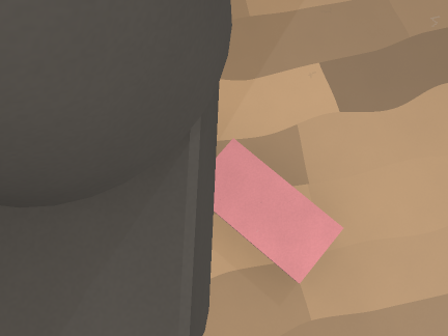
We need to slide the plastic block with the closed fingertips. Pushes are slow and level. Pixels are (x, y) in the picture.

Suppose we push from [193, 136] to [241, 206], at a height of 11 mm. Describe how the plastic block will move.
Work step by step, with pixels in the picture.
In the picture, it goes mostly down.
The center of mass is at [264, 211].
The push's line passes left of the center of mass.
Pushing down, left of the center of mass, turns it counterclockwise.
Answer: It slides, and turns counterclockwise by about 15° (seen from above).
